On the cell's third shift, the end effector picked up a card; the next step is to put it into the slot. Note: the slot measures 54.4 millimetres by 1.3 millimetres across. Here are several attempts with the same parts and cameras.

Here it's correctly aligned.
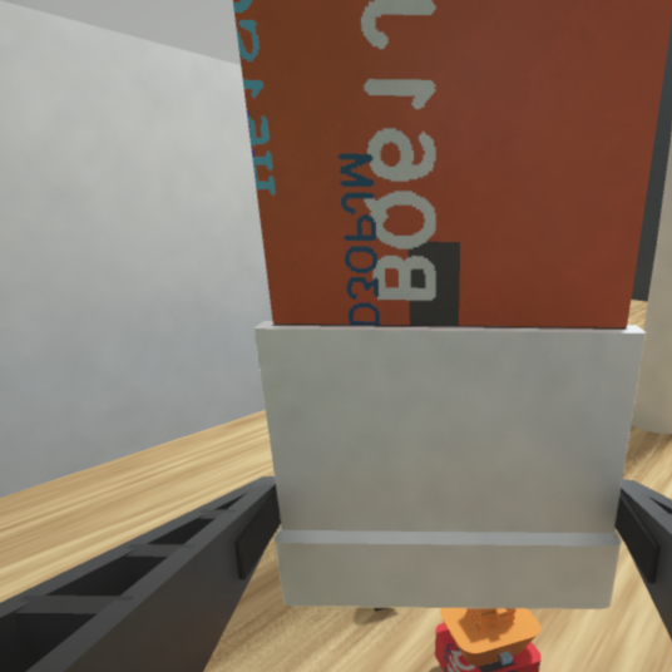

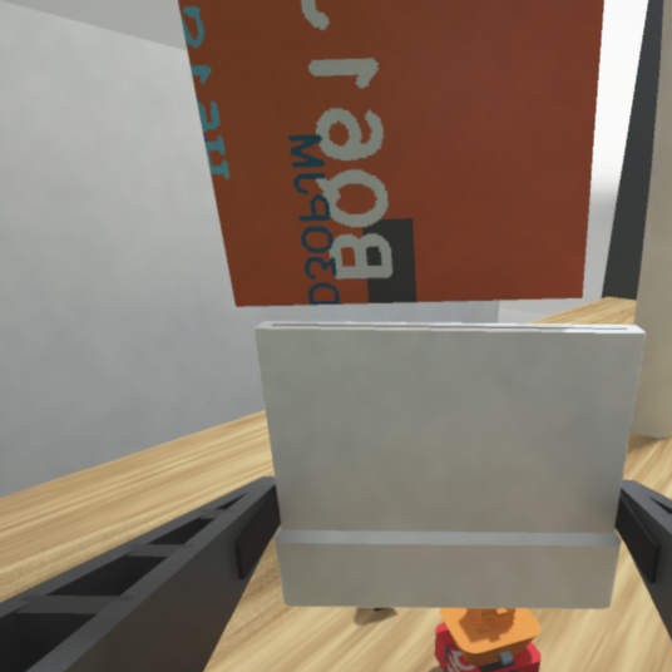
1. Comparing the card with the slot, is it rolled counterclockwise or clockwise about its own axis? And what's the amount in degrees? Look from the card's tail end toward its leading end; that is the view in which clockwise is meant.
0°

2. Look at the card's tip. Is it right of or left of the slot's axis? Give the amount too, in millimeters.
Left, 6.4 mm

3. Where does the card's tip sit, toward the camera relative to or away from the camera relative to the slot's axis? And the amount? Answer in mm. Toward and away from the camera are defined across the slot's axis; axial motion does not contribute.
Away, 3.4 mm
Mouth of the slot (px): [450, 326]
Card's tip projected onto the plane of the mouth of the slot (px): [409, 321]

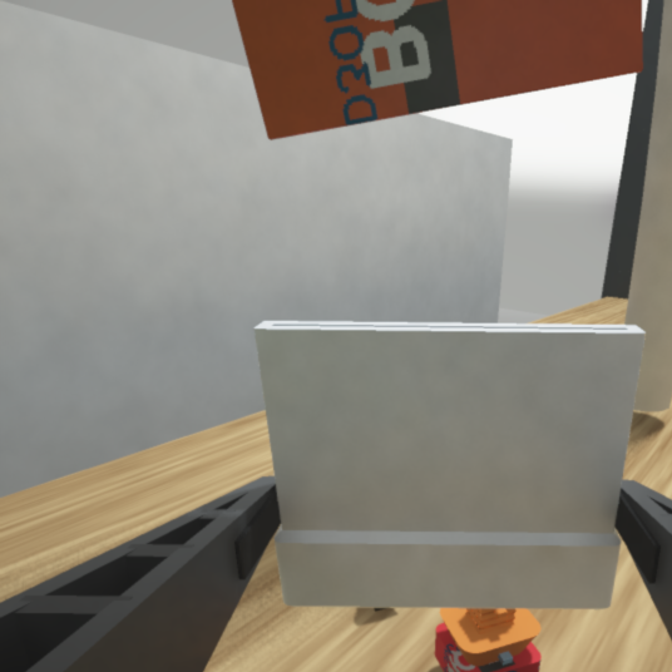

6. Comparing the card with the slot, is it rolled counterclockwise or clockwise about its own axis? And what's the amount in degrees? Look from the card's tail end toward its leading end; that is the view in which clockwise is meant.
0°

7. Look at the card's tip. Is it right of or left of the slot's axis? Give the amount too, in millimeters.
Left, 0.2 mm

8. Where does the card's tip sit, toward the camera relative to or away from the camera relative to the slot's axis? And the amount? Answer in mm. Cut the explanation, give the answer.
Away, 7.7 mm
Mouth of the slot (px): [450, 326]
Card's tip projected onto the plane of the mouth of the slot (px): [449, 316]

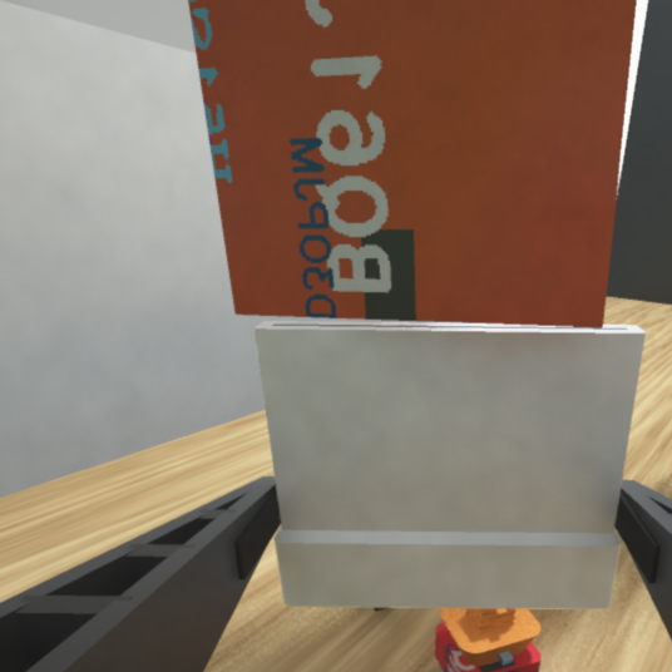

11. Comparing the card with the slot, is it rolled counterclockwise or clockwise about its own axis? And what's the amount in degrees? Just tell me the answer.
Clockwise, 12°

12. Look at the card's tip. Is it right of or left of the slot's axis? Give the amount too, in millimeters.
Left, 6.2 mm

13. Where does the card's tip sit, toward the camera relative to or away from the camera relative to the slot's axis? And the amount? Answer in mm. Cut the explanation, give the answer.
Toward, 5.3 mm
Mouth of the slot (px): [450, 326]
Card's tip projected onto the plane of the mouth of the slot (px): [408, 334]

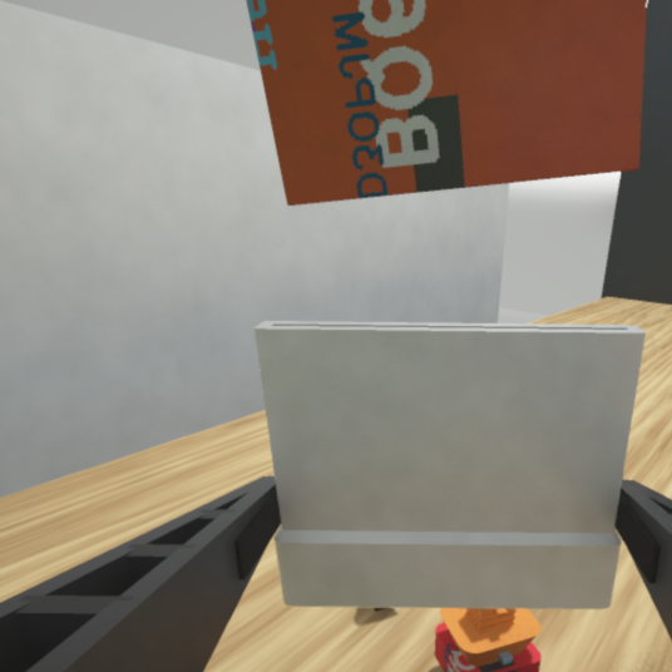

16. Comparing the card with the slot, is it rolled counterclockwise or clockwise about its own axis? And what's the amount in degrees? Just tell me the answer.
Clockwise, 5°

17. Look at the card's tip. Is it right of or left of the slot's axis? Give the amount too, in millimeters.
Right, 0.7 mm

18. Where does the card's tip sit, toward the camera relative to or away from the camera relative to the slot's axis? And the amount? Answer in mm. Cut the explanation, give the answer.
Away, 9.0 mm
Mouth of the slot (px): [450, 326]
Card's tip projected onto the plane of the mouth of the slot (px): [454, 315]

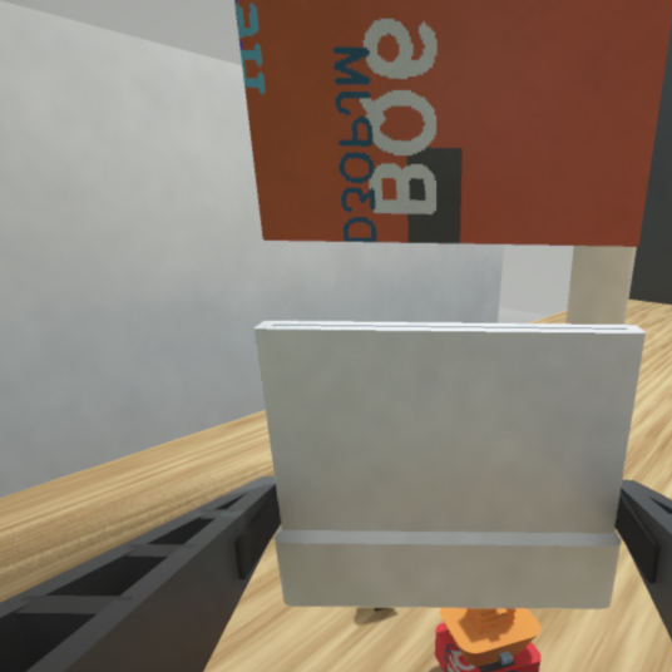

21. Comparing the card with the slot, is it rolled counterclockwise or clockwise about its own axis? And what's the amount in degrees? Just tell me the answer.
0°

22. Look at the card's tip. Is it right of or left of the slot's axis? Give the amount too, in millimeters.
0.0 mm

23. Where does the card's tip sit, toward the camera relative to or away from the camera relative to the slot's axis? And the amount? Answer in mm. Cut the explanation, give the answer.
Away, 0.1 mm
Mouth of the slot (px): [450, 326]
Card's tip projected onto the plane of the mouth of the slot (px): [450, 326]

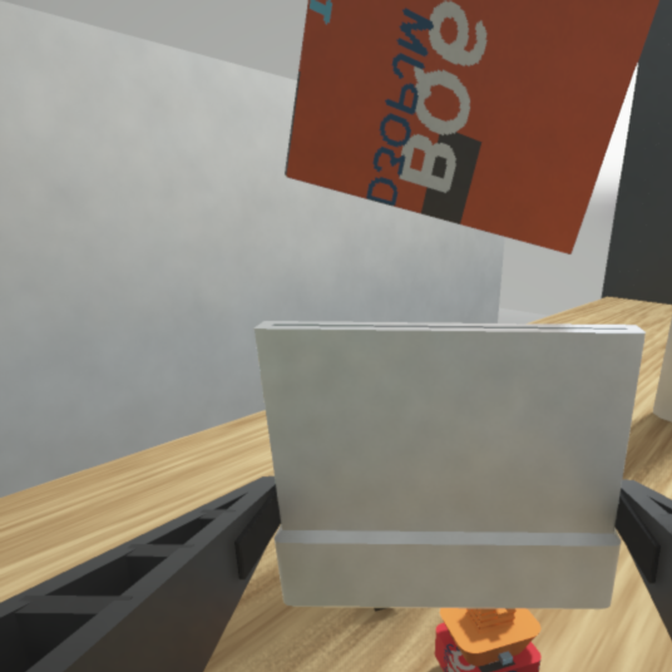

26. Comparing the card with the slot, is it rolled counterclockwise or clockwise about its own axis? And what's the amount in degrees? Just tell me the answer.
Counterclockwise, 32°

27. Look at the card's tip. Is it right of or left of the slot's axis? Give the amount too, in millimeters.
Right, 0.1 mm

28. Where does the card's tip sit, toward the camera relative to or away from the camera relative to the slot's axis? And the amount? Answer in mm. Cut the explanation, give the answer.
Away, 10.9 mm
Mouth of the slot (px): [450, 326]
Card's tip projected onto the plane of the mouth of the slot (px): [451, 312]
